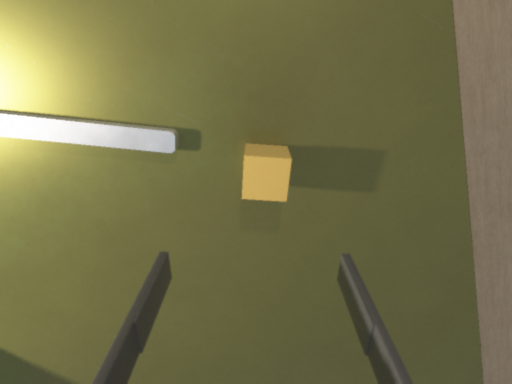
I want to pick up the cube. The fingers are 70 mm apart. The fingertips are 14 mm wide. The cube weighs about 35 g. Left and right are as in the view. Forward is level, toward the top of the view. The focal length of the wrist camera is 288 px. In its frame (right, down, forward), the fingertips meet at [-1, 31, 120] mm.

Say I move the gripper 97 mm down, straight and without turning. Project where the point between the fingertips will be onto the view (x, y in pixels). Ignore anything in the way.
[255, 179]

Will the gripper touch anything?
No

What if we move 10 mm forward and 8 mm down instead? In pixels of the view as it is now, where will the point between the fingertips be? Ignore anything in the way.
[254, 234]

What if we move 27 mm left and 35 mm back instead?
[196, 326]

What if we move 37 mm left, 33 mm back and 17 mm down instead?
[184, 296]

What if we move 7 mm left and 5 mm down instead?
[239, 258]

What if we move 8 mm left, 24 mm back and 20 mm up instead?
[234, 349]

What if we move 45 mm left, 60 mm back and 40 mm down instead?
[182, 301]

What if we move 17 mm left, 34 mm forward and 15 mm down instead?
[213, 175]

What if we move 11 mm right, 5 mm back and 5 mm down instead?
[280, 267]
